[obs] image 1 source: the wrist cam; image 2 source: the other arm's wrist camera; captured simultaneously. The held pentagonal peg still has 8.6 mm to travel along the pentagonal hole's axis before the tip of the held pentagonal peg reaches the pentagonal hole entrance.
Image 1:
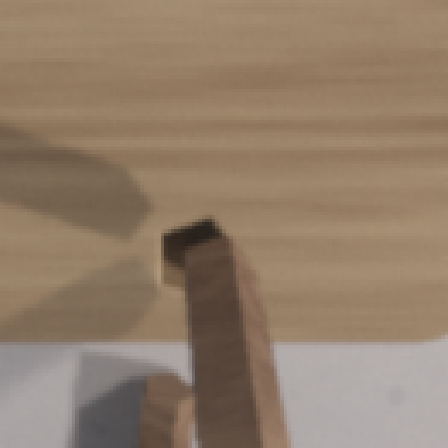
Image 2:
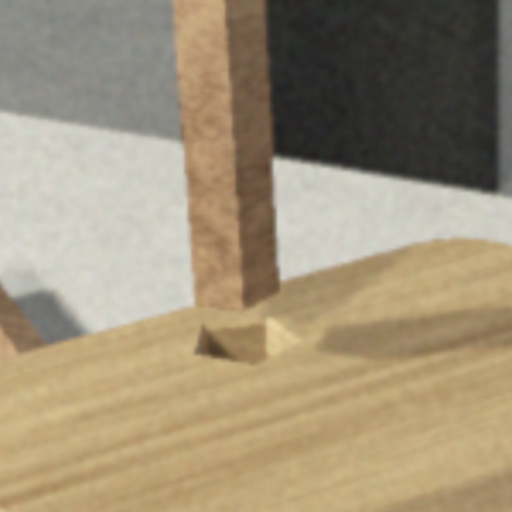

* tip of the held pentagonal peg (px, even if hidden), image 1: (217, 271)
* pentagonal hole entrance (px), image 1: (196, 260)
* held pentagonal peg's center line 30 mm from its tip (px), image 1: (236, 416)
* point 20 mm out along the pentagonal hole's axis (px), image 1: (201, 344)
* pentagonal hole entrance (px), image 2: (244, 339)
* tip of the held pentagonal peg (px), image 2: (234, 293)
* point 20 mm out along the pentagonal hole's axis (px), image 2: (237, 197)
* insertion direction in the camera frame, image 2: [0.05, 0.93, 0.37]
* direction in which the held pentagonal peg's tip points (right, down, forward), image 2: [0.07, 0.92, 0.37]
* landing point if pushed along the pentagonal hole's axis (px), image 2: (237, 354)
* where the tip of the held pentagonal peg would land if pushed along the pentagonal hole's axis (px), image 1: (214, 239)
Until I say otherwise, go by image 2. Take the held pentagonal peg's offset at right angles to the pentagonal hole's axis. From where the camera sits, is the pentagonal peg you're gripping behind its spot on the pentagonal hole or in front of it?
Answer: In front
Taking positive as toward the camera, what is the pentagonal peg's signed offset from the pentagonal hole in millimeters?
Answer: +4.2 mm
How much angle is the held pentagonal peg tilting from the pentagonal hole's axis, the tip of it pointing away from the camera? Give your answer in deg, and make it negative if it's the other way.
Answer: 1
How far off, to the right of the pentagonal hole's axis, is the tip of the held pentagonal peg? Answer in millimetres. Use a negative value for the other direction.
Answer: -0.9
